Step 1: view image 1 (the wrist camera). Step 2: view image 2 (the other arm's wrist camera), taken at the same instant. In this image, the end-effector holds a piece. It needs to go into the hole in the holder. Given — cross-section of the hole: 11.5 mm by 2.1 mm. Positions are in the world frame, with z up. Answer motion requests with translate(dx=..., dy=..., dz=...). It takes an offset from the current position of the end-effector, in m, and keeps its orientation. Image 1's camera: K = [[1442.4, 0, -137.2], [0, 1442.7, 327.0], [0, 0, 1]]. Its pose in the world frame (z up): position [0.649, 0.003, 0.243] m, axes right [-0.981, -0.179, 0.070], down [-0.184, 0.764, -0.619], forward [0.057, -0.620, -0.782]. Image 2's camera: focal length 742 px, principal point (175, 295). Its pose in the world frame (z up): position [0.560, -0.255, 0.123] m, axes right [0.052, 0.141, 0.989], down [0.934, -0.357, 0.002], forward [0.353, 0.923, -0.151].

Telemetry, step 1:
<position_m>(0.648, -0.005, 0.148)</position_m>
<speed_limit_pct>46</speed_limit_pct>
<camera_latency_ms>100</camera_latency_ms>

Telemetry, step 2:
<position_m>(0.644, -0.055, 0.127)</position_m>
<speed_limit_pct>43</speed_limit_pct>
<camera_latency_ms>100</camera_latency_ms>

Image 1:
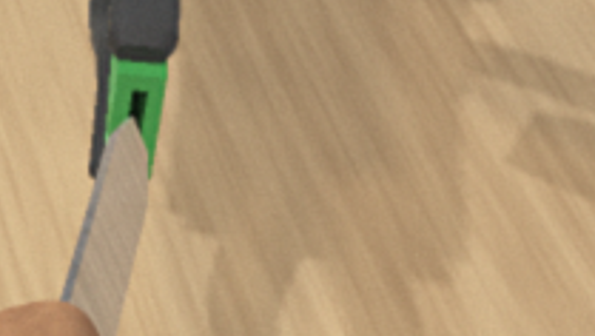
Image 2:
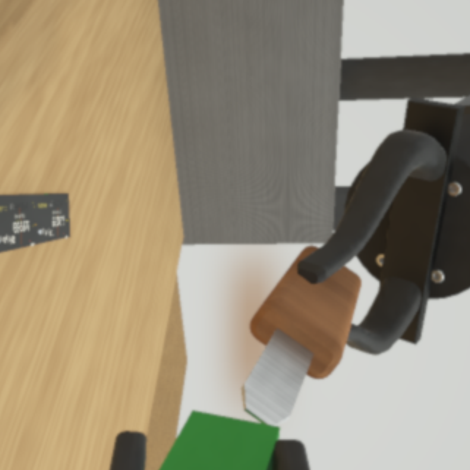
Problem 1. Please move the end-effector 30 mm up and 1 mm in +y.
translate(dx=0.000, dy=0.001, dz=0.030)
